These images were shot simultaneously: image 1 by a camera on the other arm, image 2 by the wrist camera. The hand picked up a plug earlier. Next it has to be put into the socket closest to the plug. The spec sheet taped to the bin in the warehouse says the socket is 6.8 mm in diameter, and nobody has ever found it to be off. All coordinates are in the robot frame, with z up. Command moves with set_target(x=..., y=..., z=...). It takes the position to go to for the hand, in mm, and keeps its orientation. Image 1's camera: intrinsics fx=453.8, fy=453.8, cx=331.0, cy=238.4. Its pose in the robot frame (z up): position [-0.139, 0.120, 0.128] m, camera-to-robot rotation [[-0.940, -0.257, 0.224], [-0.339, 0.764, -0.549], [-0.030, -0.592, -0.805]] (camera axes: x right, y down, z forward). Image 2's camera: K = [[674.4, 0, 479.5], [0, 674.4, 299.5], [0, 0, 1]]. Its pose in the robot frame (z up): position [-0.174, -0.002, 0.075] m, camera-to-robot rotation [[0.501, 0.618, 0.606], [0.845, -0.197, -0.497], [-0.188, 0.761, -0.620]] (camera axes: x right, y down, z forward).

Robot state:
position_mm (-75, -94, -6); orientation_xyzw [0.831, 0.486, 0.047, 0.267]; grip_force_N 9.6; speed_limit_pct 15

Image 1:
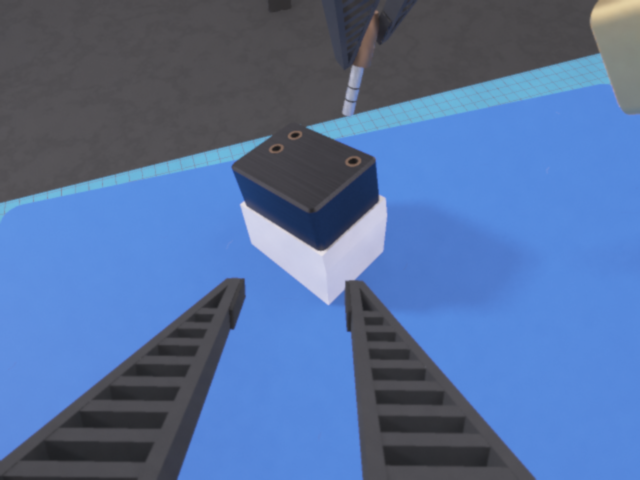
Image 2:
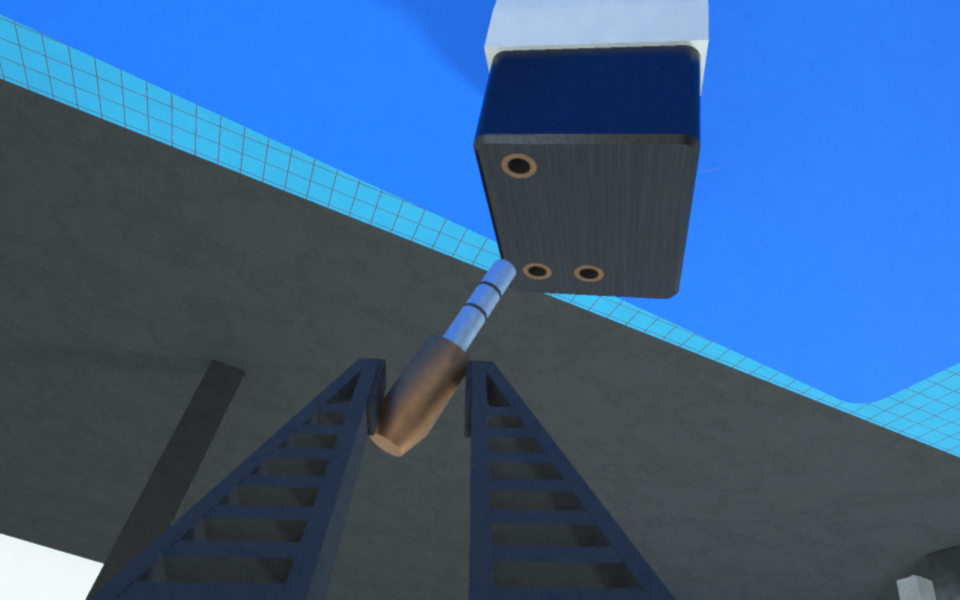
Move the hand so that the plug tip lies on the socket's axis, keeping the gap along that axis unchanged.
set_target(x=-73, y=-97, z=-6)
